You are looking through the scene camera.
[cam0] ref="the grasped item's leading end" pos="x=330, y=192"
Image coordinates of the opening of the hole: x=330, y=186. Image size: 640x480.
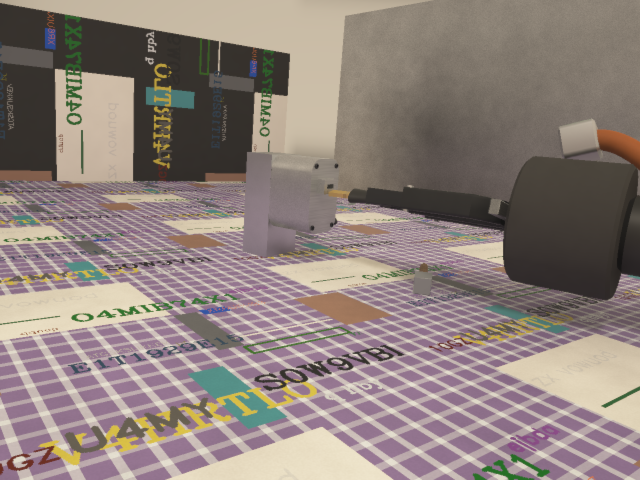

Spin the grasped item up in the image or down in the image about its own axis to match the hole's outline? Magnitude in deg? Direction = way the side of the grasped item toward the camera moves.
Unclear from this view: probably between 35° up and 5° down. A closer look or another angle would help.

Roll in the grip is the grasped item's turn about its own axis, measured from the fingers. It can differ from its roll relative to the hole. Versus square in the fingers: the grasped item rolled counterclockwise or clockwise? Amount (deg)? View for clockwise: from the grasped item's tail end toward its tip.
Unclear from this view: probably between 12° clockwise and 28° counterclockwise. A closer look or another angle would help.

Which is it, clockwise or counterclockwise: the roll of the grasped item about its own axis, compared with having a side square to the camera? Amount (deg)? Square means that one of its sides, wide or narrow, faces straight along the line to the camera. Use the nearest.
Hard to tell from this view: somewhere between 17° clockwise and 23° counterclockwise. A closer look or another angle would help.

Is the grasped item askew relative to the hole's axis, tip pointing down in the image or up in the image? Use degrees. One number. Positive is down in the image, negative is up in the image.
1
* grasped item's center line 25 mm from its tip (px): x=359, y=196
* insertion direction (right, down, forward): [-0.82, -0.17, 0.55]
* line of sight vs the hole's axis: 57°
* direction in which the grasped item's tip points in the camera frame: [-0.90, -0.14, 0.42]
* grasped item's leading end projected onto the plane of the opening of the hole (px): x=330, y=192
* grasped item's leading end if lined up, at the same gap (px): x=331, y=186
